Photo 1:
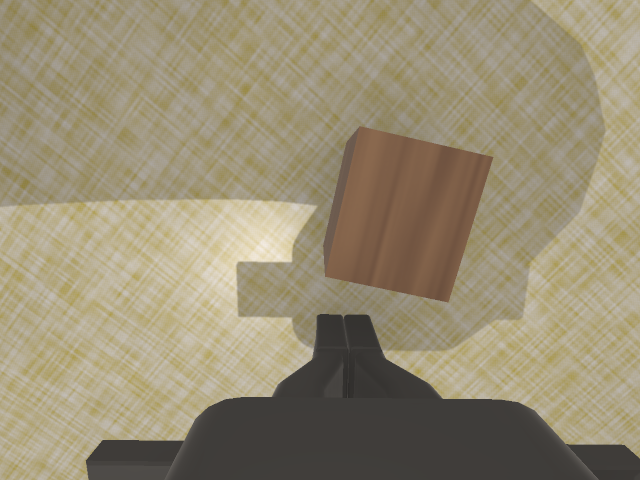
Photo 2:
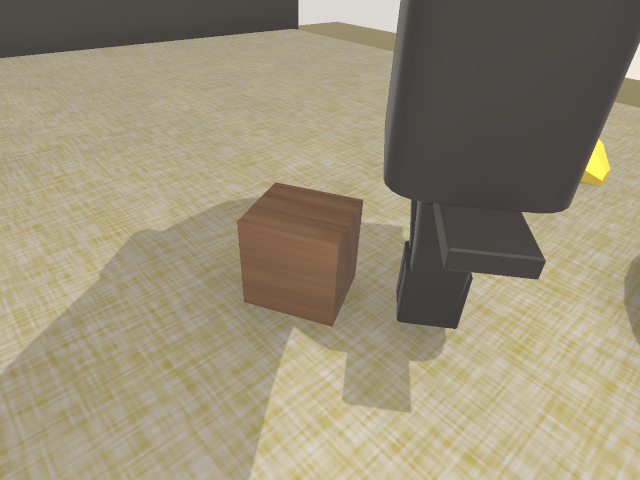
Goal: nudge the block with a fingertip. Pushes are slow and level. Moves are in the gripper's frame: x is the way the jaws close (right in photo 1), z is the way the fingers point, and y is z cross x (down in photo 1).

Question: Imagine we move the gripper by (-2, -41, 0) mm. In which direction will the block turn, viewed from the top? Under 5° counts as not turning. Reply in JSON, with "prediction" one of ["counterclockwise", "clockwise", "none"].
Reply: {"prediction": "clockwise"}
